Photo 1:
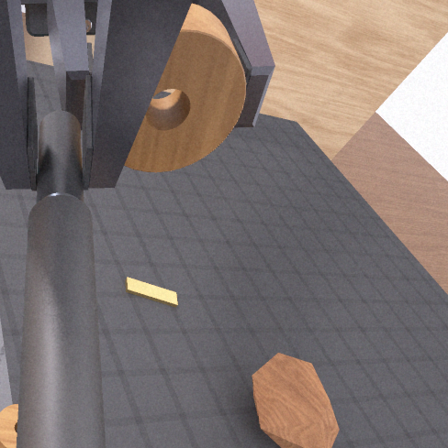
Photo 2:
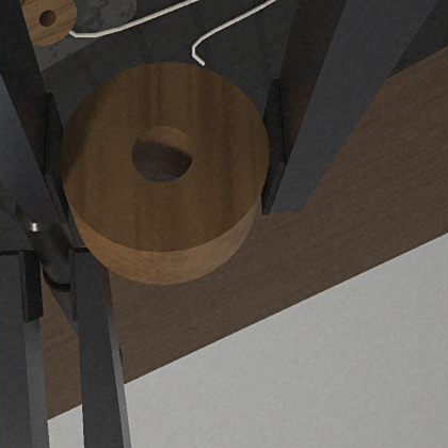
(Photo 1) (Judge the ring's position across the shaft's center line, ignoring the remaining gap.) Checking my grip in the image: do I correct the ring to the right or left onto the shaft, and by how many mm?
Left, 27 mm
